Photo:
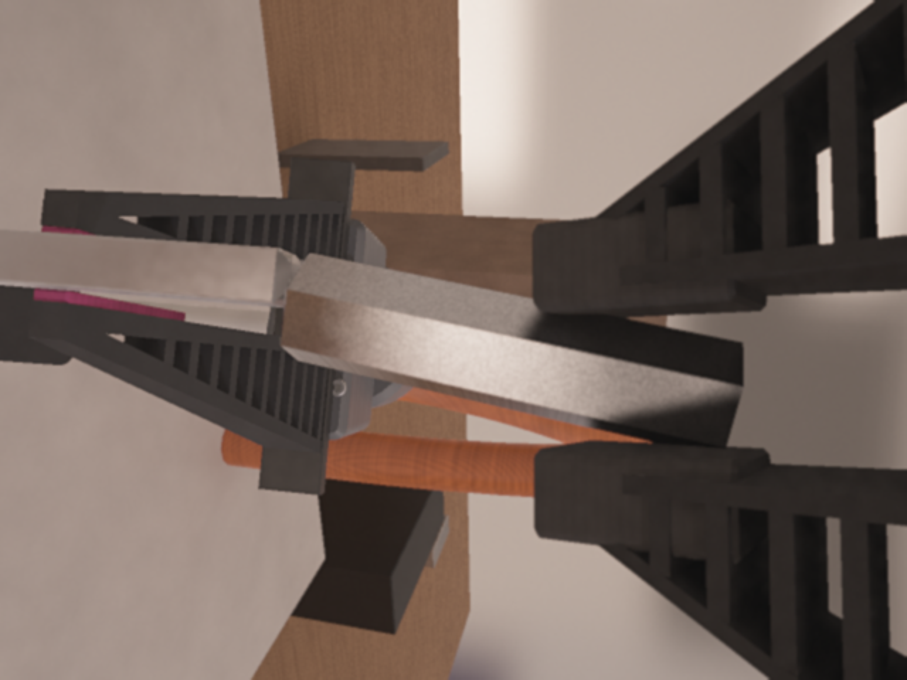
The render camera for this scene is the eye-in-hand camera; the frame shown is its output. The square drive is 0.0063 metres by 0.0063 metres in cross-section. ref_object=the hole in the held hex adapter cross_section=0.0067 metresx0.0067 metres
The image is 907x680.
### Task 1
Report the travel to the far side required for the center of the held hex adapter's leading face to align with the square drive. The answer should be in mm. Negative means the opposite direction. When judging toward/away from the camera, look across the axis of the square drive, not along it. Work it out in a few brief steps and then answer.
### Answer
Leading end at (301, 307), square drive at (295, 279)
Gap along the axis ≈ 1.1 mm
Pushed straight on, it lands at (293, 306)
Its miss has a component of 0.9 px to the near side
Scale that way ≈ 3.2 px/mm
Offset = 0.9 / 3.2 = 0.3 mm
=> +0.3
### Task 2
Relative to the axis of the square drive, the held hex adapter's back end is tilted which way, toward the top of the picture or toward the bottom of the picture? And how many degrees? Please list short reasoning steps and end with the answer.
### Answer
Leading end at (301, 307)
30 mm back along its center line: (556, 363)
If it were straight, that would be at (562, 328)
The difference has a component of 35.0 px toward the bottom of the picture
At about 9.11 px/mm, that's 35.0 / 9.11 = 3.8 mm
Its back end leans asin(3.8 / 30) = 7° that way, so its leading end points toward the top of the picture
=> 7° down
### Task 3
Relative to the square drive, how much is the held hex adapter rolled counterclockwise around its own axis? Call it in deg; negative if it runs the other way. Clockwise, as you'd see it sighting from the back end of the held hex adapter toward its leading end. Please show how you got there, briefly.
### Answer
Across its leading end, its midline runs from (287, 352) to (316, 263)
Matched to the square drive, that would run from (291, 354) to (312, 260)
So it's rolled about 13° clockwise
=> -13
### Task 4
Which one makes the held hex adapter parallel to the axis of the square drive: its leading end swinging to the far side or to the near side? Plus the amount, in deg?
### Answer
1° to the near side
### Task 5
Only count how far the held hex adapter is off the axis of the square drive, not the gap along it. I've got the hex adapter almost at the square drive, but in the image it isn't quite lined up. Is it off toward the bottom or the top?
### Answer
bottom
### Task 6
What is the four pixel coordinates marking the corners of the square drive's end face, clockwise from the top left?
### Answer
(289, 254), (305, 261), (301, 304), (285, 299)
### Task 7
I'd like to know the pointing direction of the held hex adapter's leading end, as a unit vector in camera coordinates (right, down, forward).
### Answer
[-0.96, -0.21, 0.16]
